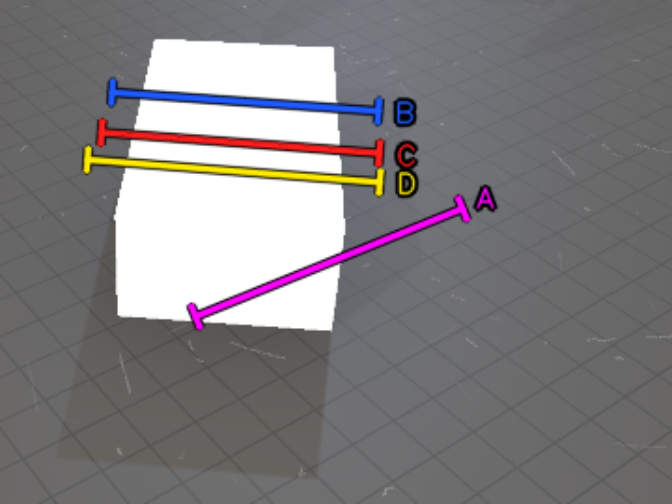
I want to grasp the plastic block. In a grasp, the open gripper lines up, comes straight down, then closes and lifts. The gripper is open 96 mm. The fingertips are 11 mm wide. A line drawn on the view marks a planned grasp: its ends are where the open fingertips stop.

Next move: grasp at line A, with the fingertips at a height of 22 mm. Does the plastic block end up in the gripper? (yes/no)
no
